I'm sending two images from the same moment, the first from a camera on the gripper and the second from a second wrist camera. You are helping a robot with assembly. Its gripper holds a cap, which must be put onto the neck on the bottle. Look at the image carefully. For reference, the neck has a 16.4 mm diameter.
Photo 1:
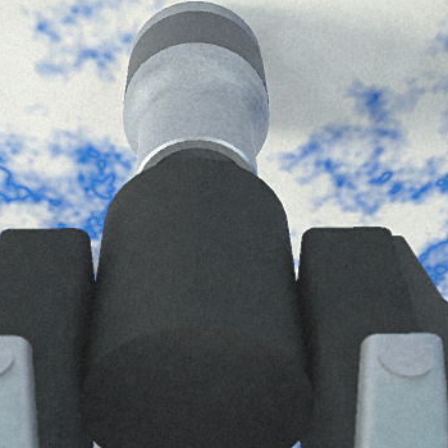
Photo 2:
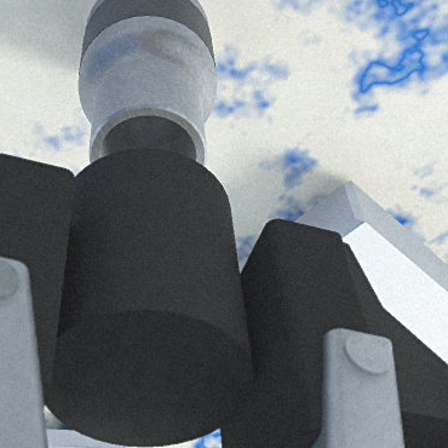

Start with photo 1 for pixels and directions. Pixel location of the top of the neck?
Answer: x=196, y=192
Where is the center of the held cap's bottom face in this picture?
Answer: x=196, y=235
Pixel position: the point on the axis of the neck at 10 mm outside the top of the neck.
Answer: x=197, y=239
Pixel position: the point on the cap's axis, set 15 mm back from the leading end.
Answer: x=196, y=323
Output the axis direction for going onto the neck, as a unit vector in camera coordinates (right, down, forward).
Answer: [-0.01, -0.66, 0.75]
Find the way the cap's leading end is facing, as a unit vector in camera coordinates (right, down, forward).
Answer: [-0.01, -0.66, 0.75]
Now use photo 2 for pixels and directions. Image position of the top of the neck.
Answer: x=148, y=157
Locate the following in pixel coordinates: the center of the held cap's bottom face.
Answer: x=145, y=218
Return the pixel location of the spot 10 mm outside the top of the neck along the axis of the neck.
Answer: x=148, y=201
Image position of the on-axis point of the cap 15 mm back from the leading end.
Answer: x=145, y=301
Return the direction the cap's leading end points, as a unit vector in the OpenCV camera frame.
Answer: [-0.01, -0.66, 0.75]
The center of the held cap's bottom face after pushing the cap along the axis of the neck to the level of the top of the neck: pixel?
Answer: x=145, y=167
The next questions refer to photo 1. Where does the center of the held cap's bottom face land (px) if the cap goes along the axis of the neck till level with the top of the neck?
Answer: x=195, y=181
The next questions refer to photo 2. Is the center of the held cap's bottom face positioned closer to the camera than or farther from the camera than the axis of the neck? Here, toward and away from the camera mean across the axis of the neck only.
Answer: farther
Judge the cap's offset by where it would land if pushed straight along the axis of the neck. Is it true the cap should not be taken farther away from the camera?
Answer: Yes
